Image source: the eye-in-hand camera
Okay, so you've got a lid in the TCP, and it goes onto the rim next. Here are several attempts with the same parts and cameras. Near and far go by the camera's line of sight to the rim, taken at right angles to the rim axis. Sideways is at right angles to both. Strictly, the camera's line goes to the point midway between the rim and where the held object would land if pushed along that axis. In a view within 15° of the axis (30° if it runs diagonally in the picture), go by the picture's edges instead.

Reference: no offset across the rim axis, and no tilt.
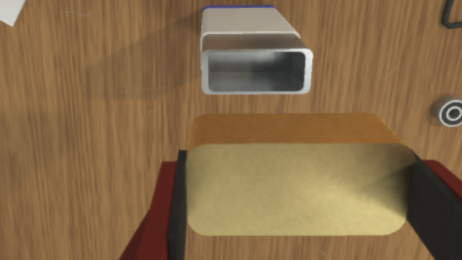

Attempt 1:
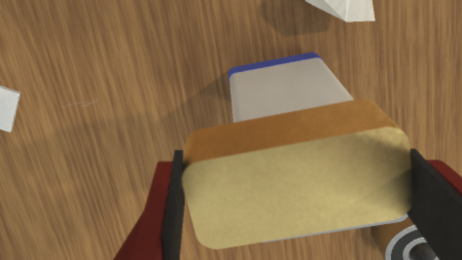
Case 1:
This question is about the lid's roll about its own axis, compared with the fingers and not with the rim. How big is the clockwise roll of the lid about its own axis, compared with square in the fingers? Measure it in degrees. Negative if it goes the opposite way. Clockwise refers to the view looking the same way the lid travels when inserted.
-11.5
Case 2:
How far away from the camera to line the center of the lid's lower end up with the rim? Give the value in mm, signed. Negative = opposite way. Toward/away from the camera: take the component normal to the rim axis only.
23.2
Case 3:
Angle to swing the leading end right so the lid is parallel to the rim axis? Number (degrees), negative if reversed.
1.1
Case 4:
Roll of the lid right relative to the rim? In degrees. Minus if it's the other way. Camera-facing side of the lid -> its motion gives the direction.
-0.1
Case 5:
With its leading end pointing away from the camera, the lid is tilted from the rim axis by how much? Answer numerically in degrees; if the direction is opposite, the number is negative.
0.9
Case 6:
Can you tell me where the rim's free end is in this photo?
(327, 205)
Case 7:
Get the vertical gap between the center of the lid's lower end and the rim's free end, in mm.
5.2

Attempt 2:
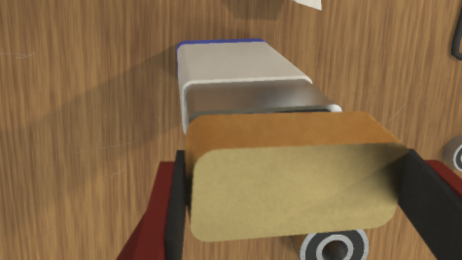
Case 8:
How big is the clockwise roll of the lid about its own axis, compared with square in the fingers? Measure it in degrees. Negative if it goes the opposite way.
4.3
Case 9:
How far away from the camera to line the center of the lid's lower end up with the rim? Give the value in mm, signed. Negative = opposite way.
2.4
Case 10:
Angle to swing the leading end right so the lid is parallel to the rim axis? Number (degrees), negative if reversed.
0.2
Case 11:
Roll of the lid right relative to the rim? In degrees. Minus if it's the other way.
3.6
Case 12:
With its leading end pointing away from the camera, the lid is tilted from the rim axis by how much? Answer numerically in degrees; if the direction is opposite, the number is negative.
-7.3
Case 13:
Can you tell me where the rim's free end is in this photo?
(266, 139)
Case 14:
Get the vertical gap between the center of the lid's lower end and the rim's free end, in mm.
13.1

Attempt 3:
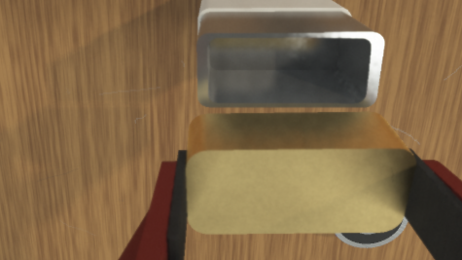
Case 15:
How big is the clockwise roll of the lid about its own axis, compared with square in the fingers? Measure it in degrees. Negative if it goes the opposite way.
0.0
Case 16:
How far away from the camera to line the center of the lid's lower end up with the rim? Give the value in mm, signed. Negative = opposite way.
-18.7
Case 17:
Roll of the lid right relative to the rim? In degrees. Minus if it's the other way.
0.0
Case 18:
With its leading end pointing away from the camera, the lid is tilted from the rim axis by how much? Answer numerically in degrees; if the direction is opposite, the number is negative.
-5.3
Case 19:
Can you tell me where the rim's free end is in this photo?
(288, 71)
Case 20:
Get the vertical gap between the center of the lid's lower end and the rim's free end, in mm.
3.0

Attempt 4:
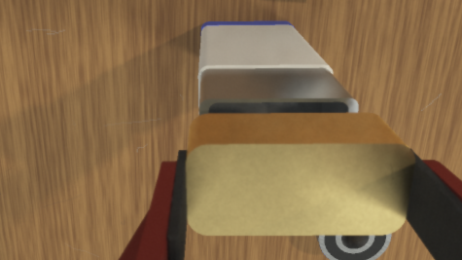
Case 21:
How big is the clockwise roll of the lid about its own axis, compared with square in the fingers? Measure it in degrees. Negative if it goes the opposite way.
0.0
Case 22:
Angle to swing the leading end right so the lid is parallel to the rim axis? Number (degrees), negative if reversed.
-0.1
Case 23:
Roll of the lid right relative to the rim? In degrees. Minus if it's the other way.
0.0
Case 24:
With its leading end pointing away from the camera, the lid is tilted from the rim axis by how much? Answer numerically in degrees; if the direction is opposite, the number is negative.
-0.2
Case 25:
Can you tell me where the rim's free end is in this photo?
(277, 129)
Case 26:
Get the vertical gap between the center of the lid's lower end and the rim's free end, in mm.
12.3

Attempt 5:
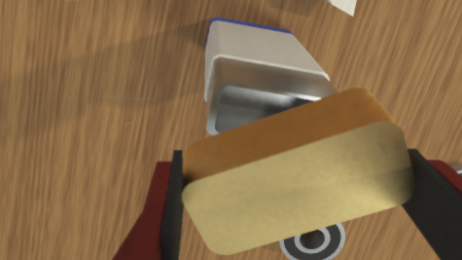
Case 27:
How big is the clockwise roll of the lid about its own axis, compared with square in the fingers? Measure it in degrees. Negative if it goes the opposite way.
-21.5
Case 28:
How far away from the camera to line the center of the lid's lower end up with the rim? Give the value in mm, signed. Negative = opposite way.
5.4
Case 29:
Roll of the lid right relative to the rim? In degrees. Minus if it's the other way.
-32.6
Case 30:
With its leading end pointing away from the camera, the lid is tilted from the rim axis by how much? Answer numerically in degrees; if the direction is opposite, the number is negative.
-5.7
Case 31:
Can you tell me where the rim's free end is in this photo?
(277, 119)
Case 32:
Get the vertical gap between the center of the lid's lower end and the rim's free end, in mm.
26.4

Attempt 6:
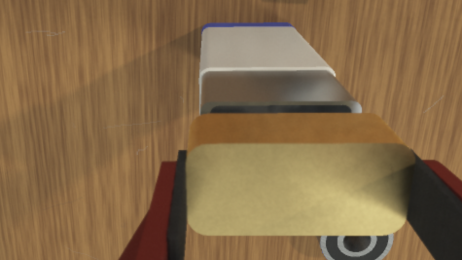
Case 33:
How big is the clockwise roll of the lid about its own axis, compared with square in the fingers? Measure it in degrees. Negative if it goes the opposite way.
0.0
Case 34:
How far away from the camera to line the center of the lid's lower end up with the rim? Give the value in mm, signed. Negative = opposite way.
0.3
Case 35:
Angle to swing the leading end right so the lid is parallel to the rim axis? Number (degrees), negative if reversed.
-0.2
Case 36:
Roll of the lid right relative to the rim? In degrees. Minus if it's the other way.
0.0
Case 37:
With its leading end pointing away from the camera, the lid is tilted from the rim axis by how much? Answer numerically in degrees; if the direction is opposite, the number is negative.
0.1
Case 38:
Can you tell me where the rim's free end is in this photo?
(279, 133)
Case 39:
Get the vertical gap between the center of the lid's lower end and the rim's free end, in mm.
10.8

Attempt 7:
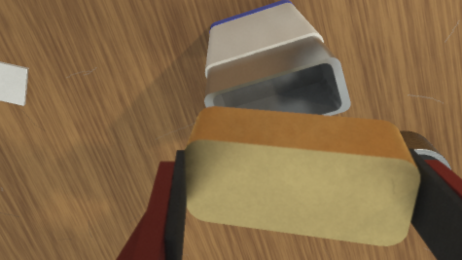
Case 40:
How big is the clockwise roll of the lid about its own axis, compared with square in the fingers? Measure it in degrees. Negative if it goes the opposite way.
-0.5
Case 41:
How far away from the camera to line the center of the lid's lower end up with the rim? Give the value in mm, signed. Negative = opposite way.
-0.2
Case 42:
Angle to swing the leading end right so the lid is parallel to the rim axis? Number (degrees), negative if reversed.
-9.4
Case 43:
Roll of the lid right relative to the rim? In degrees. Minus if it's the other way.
18.5
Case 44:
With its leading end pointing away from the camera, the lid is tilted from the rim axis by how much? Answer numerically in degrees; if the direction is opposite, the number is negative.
-1.6
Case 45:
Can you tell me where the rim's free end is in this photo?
(276, 102)
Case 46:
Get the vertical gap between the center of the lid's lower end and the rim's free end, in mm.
27.5
